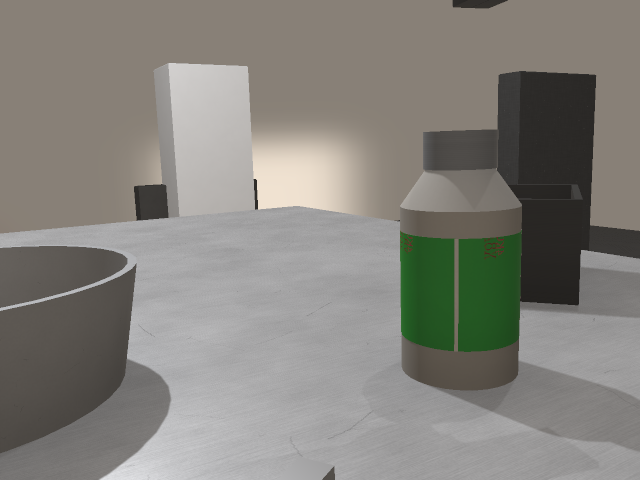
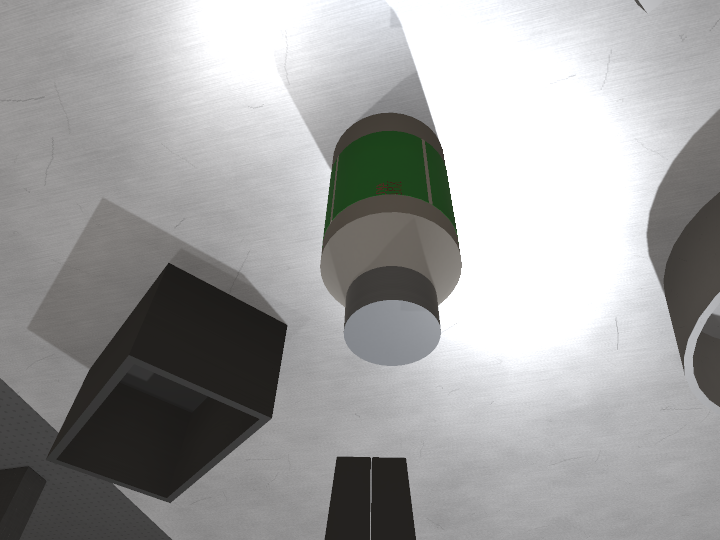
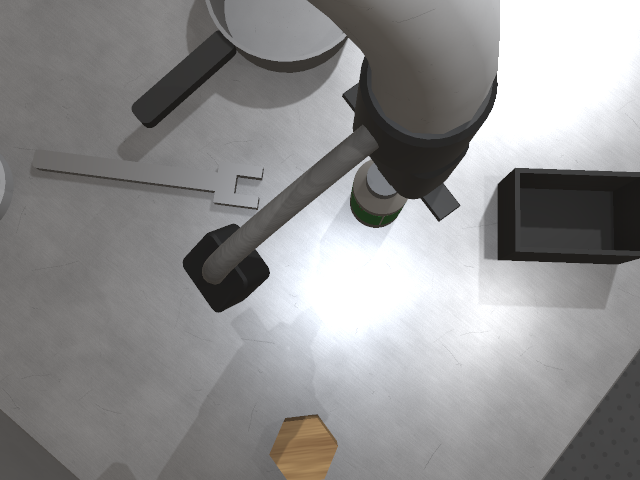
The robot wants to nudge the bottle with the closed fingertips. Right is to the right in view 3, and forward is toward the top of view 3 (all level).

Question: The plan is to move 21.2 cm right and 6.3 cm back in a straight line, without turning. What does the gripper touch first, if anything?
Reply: Nothing
